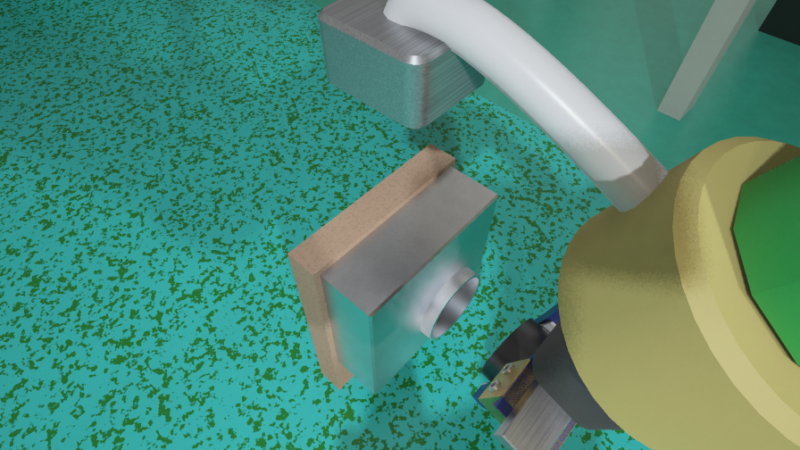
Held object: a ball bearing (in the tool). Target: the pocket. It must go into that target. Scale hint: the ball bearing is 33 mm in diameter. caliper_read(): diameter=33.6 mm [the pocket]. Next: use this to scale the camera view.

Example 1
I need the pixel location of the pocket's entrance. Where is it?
(456, 307)
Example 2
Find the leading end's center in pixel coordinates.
(507, 345)
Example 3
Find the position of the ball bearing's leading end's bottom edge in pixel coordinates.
(481, 372)
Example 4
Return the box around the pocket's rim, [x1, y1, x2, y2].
[432, 277, 478, 337]
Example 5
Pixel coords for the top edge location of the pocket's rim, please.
(477, 278)
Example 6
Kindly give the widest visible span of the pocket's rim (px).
73 px
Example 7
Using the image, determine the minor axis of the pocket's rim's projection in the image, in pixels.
17 px
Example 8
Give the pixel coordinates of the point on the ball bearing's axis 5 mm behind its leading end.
(515, 353)
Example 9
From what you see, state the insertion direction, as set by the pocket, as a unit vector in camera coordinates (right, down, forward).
[-0.74, -0.53, 0.42]
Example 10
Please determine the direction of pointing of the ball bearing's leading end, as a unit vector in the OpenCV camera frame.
[-0.66, -0.61, 0.44]
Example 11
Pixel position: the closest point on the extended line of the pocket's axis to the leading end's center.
(505, 345)
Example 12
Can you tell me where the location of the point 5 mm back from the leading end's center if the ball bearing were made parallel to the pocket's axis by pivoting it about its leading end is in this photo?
(516, 352)
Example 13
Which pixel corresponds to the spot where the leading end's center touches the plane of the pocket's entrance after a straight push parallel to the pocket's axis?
(458, 308)
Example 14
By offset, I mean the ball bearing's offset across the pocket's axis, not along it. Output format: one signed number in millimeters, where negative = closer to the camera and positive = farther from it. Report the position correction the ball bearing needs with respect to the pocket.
-4.3
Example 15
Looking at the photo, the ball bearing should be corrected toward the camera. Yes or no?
Yes
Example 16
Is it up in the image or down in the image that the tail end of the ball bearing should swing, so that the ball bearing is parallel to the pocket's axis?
up
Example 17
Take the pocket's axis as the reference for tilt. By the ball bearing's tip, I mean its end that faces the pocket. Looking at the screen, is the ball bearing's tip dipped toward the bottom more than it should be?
No
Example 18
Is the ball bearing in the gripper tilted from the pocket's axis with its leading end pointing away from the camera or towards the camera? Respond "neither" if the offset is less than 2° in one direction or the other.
neither
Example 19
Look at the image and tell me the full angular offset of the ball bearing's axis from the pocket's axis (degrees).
7°
